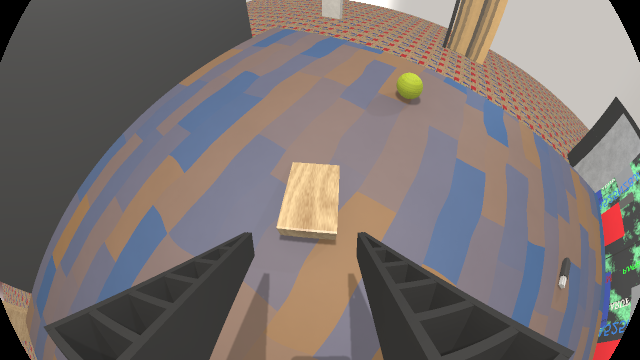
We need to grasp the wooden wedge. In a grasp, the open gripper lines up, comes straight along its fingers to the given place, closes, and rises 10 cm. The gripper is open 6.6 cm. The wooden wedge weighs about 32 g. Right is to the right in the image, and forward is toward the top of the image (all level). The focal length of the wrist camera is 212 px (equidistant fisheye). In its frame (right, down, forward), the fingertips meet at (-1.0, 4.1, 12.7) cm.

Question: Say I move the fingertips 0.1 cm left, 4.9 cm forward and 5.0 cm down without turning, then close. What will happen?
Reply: It's held firmly, and lifts cleanly.

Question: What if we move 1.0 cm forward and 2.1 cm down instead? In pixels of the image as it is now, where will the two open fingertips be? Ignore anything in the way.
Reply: (262, 238) and (351, 238)
